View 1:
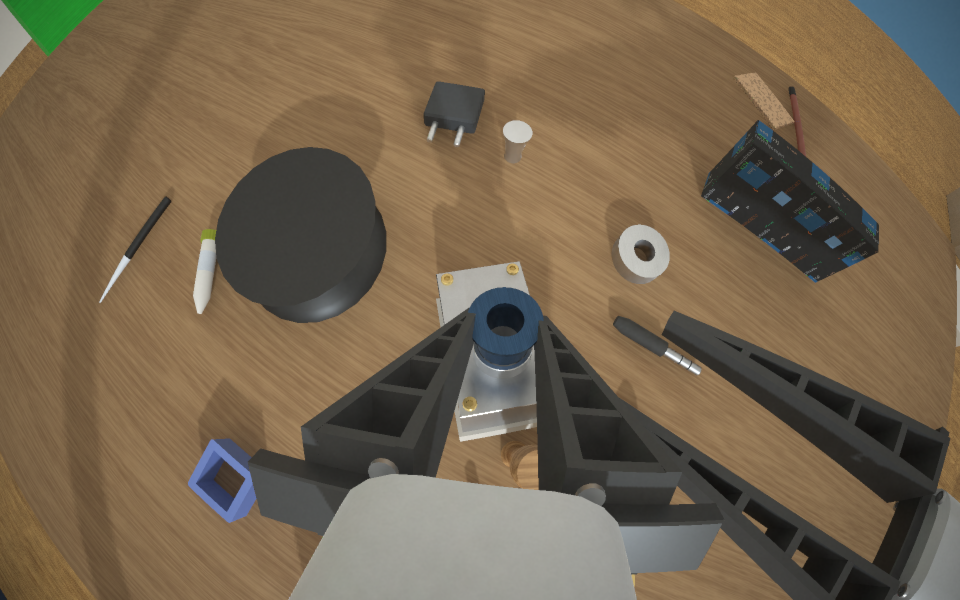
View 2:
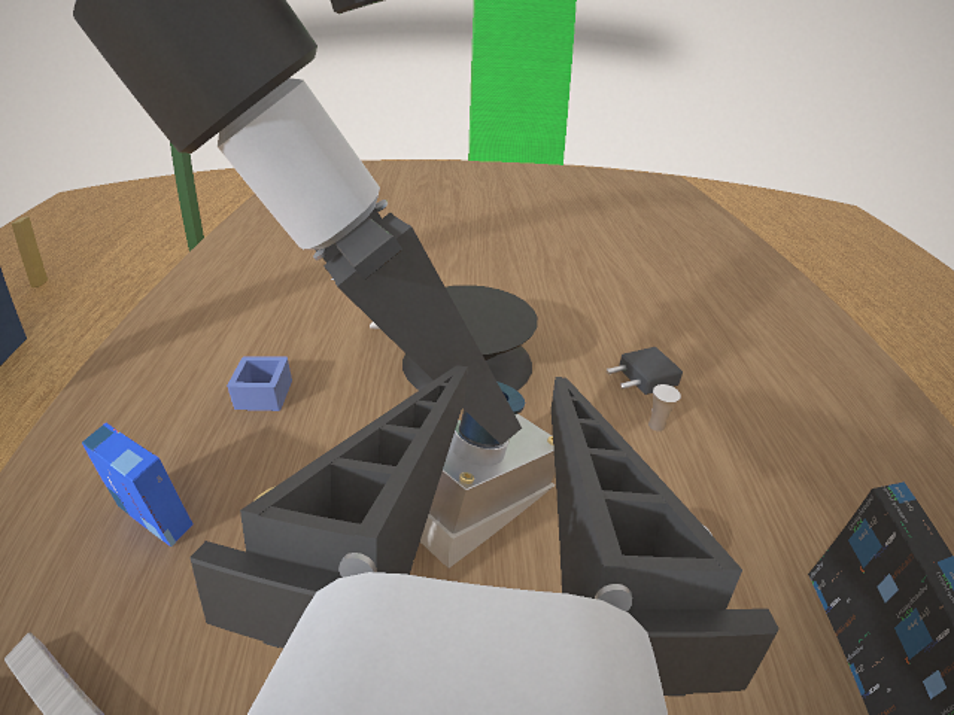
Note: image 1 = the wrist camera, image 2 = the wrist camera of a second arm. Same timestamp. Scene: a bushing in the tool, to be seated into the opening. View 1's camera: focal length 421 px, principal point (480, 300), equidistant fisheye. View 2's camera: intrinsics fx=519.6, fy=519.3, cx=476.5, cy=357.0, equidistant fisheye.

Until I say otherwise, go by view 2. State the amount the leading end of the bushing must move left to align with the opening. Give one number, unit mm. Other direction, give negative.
0.0
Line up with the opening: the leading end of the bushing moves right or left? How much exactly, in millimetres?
0.0 mm
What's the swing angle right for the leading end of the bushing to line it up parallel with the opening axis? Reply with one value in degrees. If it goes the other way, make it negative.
0
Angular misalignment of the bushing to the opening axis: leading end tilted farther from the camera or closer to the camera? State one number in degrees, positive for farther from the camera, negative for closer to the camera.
0
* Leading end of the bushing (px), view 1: (503, 341)
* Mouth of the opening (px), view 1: (503, 342)
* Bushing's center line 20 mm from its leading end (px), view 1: (505, 320)
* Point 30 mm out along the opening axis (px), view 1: (506, 309)
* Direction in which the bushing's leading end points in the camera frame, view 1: [0.00, 0.52, 0.85]
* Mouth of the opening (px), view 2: (482, 432)
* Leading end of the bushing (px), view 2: (482, 431)
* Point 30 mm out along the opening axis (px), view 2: (497, 380)
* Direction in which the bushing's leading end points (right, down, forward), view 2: [-0.23, 0.89, 0.38]
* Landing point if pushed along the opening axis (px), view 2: (482, 432)
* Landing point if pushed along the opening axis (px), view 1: (502, 342)
